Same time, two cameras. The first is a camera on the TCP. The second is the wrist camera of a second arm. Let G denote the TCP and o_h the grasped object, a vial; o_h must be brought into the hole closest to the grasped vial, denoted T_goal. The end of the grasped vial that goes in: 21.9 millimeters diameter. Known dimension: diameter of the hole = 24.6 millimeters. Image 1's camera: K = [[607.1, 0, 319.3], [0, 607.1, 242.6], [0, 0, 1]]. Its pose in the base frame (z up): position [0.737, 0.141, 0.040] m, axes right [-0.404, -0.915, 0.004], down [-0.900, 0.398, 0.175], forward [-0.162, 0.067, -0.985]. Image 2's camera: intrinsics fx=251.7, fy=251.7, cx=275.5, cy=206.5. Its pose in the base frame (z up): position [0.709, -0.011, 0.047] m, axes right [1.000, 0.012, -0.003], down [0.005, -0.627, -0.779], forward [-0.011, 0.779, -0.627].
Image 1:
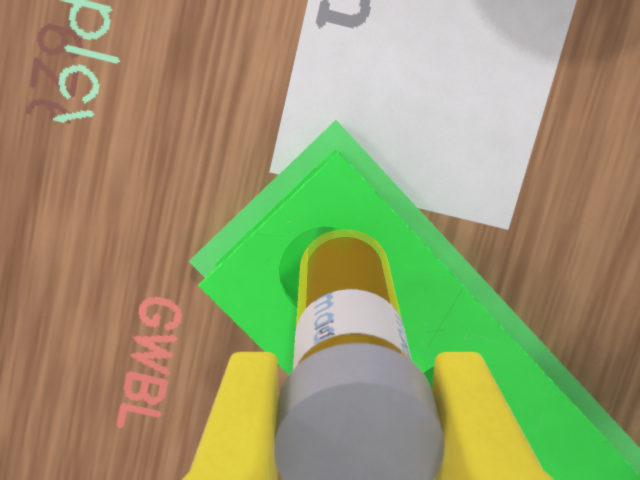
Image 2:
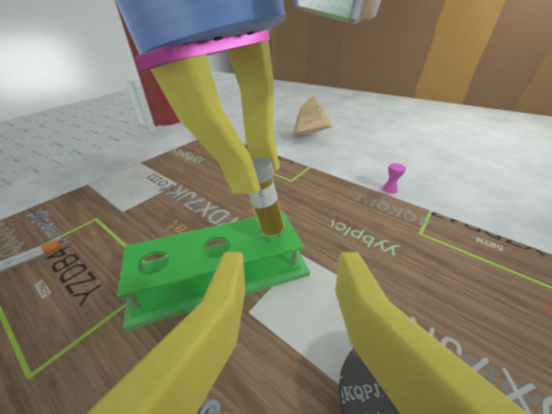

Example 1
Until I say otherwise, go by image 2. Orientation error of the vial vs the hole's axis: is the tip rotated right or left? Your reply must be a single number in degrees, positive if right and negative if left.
+13
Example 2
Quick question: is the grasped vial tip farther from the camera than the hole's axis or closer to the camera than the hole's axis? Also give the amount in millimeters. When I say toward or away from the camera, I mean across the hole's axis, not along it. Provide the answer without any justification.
Closer, 5 mm
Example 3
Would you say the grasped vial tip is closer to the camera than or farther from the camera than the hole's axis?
Closer
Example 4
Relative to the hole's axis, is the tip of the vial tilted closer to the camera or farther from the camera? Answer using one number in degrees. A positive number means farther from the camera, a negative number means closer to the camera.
-7
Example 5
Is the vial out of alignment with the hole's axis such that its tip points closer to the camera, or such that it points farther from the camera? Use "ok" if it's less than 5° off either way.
Closer
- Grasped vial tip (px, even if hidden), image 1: (344, 268)
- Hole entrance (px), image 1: (325, 272)
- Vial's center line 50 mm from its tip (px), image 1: (354, 399)
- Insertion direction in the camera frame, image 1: [0.00, -0.18, 0.98]
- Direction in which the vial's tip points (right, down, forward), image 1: [0.00, -0.41, 0.91]
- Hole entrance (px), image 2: (272, 233)
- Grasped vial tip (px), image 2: (273, 229)
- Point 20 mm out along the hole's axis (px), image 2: (271, 216)
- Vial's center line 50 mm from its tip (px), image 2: (258, 179)
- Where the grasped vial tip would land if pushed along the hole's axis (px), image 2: (273, 237)
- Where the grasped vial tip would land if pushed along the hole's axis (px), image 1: (342, 260)
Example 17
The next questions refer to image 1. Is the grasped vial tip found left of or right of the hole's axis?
Right
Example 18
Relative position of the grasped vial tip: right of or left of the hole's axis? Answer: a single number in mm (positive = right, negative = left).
+4
